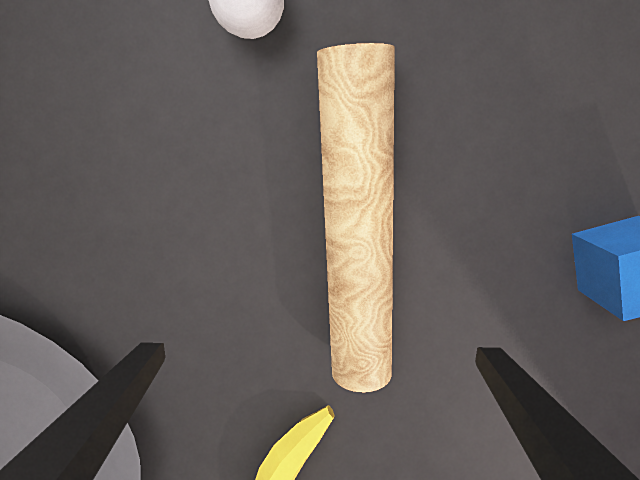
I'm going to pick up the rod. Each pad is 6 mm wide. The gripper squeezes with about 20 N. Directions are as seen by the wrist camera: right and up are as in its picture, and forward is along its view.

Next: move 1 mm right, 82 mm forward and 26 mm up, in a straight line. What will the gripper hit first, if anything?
Nothing

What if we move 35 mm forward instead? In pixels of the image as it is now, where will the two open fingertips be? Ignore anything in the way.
(202, 323) and (437, 326)

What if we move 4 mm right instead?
(180, 349) and (491, 354)

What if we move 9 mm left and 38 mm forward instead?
(180, 321) and (410, 324)

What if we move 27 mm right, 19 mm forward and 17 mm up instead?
(268, 283) and (534, 286)

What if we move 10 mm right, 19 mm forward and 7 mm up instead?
(216, 311) and (482, 314)

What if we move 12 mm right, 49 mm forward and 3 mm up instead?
(243, 309) and (458, 311)

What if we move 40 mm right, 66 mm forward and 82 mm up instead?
(310, 128) and (504, 130)
